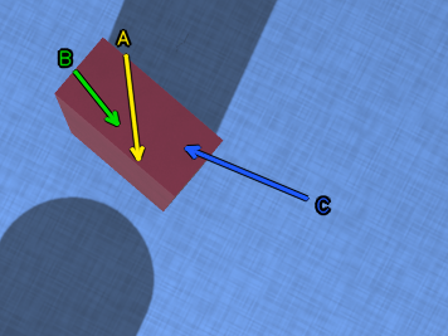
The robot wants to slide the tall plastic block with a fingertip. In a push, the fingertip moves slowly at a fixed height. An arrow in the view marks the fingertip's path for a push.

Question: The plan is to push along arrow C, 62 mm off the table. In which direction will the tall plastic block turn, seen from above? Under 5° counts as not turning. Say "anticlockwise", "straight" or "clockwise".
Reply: straight
